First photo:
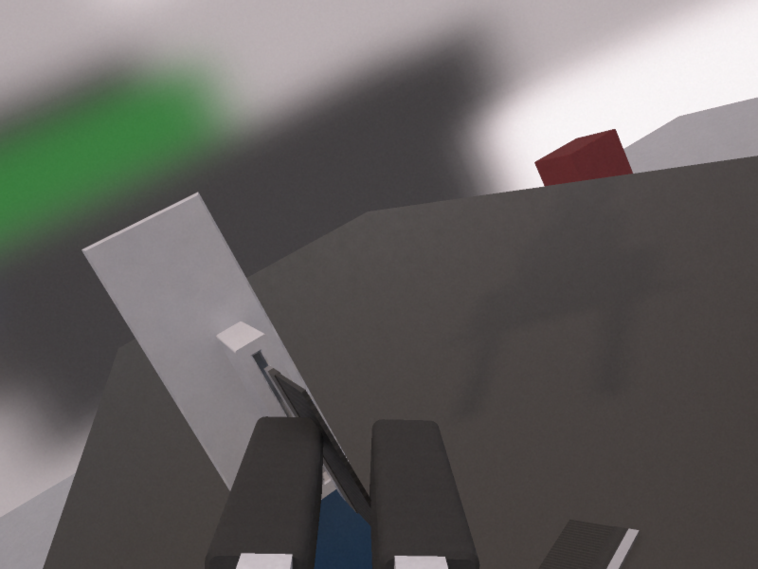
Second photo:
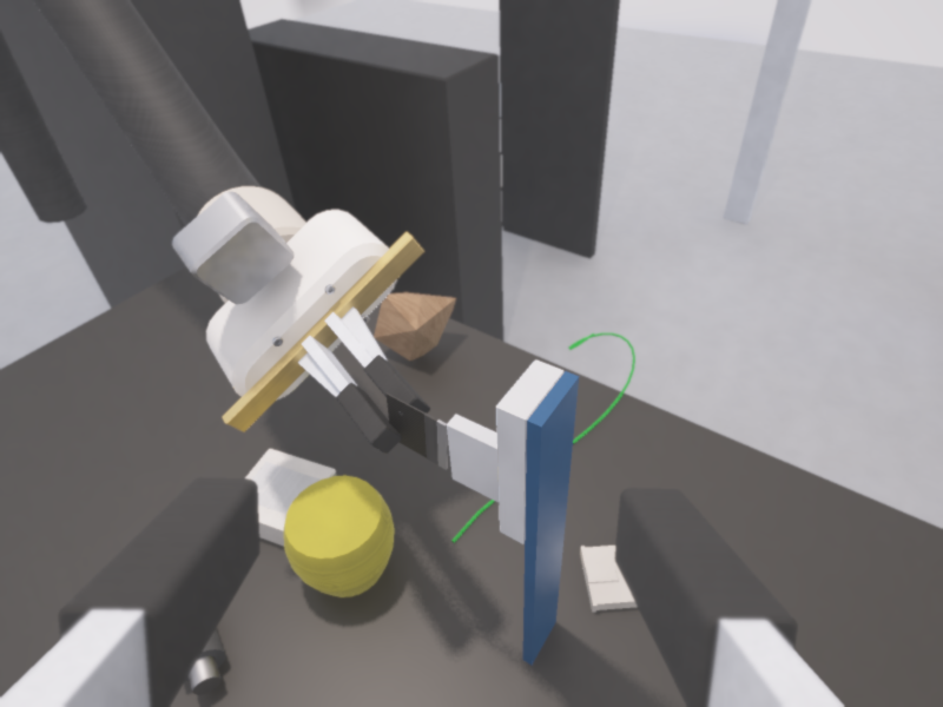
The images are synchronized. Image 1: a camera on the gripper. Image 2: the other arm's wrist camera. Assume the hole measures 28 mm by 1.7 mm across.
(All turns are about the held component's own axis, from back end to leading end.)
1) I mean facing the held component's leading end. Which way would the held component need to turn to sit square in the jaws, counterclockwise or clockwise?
Counterclockwise
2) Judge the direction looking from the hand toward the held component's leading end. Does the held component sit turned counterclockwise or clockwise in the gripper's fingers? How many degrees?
Counterclockwise, 33°
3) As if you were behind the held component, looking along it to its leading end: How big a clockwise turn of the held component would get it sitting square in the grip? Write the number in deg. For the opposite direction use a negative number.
33
